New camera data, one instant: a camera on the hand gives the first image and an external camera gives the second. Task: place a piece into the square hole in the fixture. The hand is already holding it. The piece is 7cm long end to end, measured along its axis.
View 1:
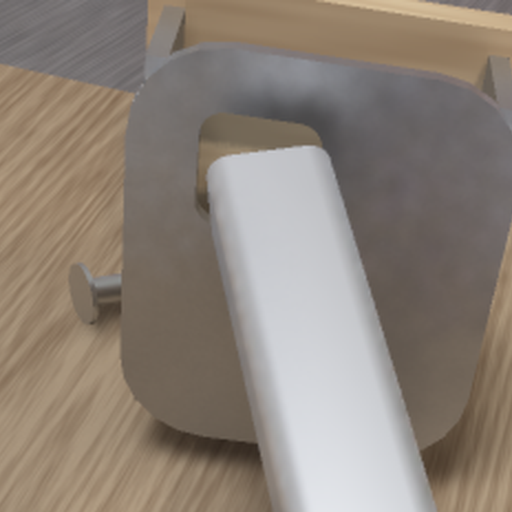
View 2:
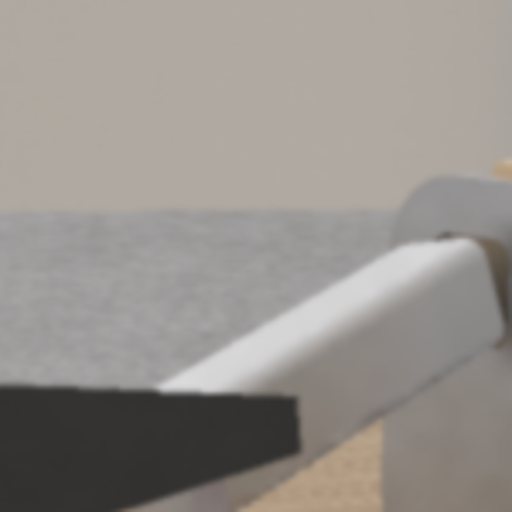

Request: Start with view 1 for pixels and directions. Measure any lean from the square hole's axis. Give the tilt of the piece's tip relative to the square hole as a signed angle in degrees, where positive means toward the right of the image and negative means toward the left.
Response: -16.1°

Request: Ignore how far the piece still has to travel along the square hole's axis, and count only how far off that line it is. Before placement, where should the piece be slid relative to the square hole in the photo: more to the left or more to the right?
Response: It should be slid more to the left.

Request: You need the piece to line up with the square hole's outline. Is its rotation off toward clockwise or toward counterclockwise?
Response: It's off toward counterclockwise.

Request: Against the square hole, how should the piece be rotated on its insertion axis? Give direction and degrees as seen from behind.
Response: Clockwise 8.5°

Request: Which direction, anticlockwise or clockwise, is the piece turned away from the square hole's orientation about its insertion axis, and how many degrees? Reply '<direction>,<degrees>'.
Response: anticlockwise,8.5

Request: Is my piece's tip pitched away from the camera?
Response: No.
